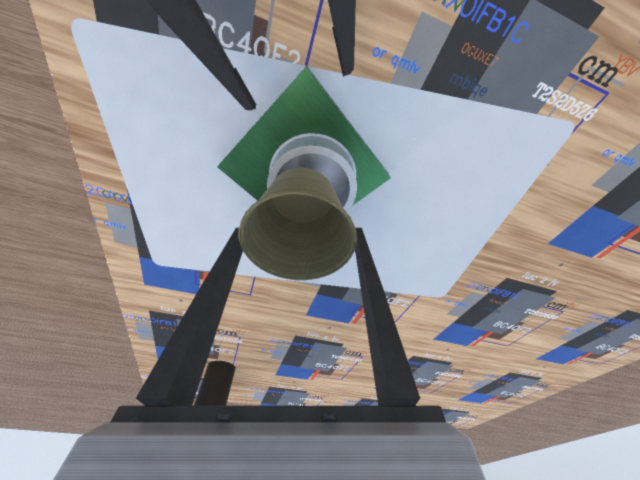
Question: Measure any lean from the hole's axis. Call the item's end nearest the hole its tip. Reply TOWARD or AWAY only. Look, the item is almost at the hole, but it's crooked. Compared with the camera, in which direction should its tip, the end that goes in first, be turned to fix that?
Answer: AWAY
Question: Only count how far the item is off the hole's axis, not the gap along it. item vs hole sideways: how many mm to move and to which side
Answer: 7.4 mm, right
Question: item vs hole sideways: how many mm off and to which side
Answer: 7.4 mm, left
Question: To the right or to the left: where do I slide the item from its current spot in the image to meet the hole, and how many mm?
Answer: To the right, 7.4 mm
